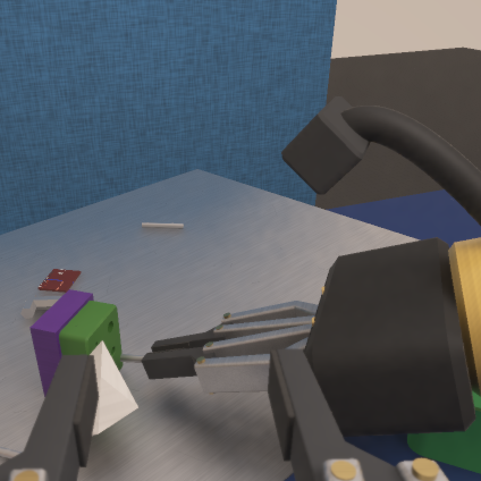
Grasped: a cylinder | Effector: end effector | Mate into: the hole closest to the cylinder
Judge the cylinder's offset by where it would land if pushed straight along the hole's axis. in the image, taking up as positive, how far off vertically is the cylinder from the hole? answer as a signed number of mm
-3.0 mm

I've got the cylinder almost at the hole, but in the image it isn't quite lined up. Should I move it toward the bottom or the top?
top

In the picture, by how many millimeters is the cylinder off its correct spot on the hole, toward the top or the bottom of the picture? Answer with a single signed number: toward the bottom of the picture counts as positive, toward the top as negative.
+3.0 mm

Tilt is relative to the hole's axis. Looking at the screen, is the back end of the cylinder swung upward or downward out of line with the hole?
upward

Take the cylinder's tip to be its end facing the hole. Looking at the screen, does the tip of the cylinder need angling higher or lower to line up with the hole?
Higher

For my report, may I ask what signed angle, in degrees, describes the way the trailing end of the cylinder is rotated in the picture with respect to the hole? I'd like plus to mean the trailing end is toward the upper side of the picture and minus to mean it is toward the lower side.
+8°

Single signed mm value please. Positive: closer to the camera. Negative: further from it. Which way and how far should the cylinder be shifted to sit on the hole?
2.9
